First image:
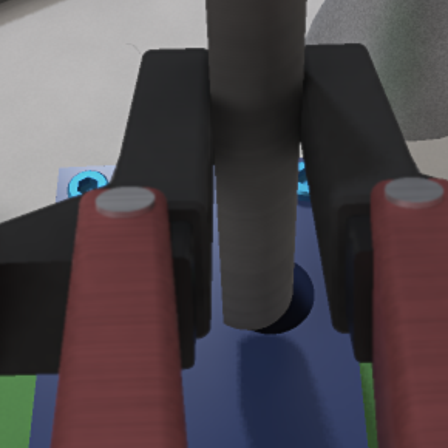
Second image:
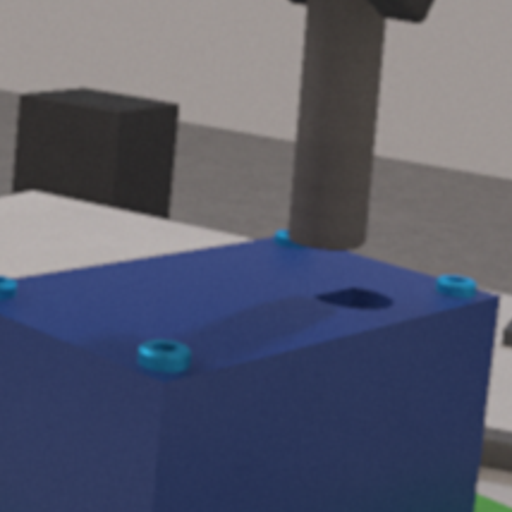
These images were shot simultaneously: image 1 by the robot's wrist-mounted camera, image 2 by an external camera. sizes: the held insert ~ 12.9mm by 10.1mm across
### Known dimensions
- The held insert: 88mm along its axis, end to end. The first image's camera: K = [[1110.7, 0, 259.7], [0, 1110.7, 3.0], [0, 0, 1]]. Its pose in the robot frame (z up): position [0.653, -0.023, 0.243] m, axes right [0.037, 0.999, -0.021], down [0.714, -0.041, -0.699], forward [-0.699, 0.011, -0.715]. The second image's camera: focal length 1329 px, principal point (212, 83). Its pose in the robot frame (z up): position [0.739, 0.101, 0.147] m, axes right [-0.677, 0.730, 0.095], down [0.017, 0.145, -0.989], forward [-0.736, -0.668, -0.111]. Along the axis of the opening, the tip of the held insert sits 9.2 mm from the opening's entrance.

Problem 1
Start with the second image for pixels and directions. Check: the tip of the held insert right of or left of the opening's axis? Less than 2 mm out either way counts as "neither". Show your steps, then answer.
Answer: Tip at (325, 239), opening at (352, 297)
Gap along the axis ≈ 9.2 mm
Pushed straight in, it lands at (319, 295)
Its miss has a component of 32.7 px left
Scale that way ≈ 6.23 px/mm
Offset = 32.7 / 6.23 = 5.2 mm
Answer: left

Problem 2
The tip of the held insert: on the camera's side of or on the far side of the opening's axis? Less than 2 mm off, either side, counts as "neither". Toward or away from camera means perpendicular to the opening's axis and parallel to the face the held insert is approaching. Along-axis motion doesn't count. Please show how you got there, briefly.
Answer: The second image: tip at (325, 239), opening at (352, 297)
The first image: tip at (248, 289), opening at (270, 294)
Let g be the gap along the axis, d the offset away from the second image's camera, and s the offset to the right in the second image
s ≈ -5.2 mm
In the second image it looks 8.5 mm out along the axis: 0.97 g + 0.26 d = 8.5
In the first image it looks -3.3 mm across the axis (right is positive): -0.6 d + 0.8 s = -3.3
Solving: g = 9.1 mm, d = -1.4 mm
Answer: neither

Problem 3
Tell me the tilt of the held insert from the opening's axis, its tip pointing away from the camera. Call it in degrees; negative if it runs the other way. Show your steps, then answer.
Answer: If it were straight, the held insert would be seen about 77° from end-on
It's seen about 74° from end-on
Its rear end leans 77 - 74 = 3° towards the camera, so its tip points away from the camera
Answer: 3

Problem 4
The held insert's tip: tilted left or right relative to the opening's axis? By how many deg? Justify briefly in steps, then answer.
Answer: Tip at (325, 239)
30 mm back along its center line: (341, 55)
If it were straight, that would be at (345, 54)
The difference has a component of 3.6 px left
At about 6.39 px/mm, that's 3.6 / 6.39 = 0.6 mm
Its rear end leans asin(0.6 / 30) = 1° that way, so its tip points right
Answer: right, 1 degree
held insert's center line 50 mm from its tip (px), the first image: (244, 80)
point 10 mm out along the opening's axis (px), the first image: (269, 259)
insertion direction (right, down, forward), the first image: [0.02, 0.70, 0.72]
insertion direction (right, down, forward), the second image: [-0.10, 0.99, 0.11]
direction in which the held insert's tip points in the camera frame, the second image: [-0.07, 0.98, 0.17]
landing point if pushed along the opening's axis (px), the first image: (250, 321)
